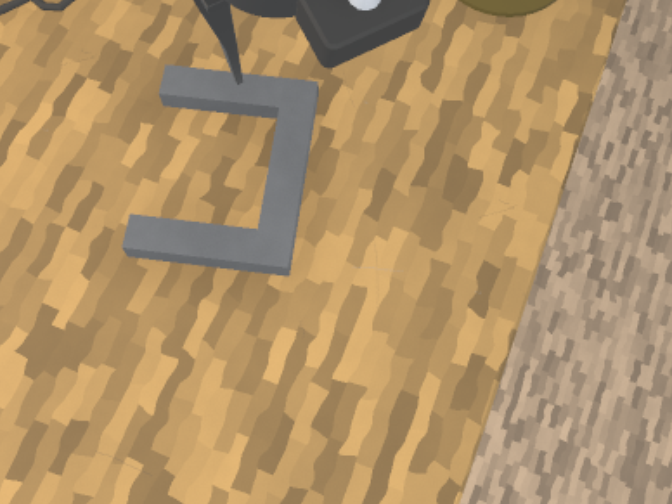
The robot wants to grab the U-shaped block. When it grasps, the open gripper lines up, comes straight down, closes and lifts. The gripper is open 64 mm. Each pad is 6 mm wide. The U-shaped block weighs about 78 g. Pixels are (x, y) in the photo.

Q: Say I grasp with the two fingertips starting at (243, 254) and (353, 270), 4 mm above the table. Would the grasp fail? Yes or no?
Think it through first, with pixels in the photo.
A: Way in: a finger hits the U-shaped block at (241, 244).
Answer: Yes
